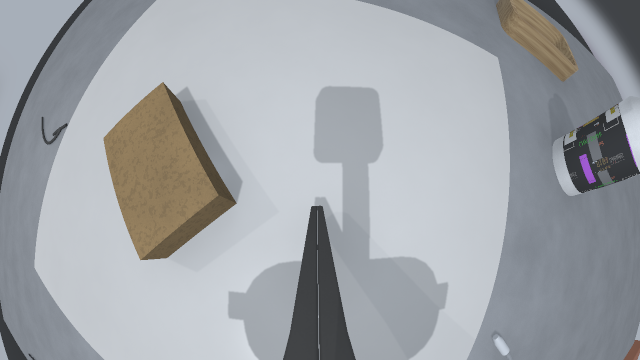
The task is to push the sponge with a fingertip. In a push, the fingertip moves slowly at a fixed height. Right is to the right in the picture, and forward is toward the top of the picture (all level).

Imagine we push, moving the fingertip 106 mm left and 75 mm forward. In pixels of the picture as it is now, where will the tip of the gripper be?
(169, 101)

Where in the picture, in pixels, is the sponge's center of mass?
(157, 167)

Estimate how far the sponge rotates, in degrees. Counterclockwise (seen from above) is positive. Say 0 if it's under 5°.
34
